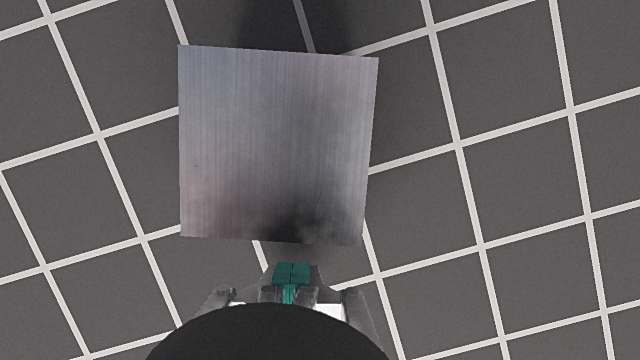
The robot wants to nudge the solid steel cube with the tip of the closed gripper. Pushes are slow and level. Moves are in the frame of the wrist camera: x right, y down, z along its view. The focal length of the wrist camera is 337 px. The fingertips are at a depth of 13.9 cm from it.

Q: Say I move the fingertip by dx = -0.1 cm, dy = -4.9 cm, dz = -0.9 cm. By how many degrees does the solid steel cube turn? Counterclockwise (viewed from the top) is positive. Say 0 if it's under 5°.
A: 0

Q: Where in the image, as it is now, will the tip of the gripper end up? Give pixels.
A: (288, 164)

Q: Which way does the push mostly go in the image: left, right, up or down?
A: up

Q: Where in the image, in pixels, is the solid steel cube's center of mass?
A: (284, 143)
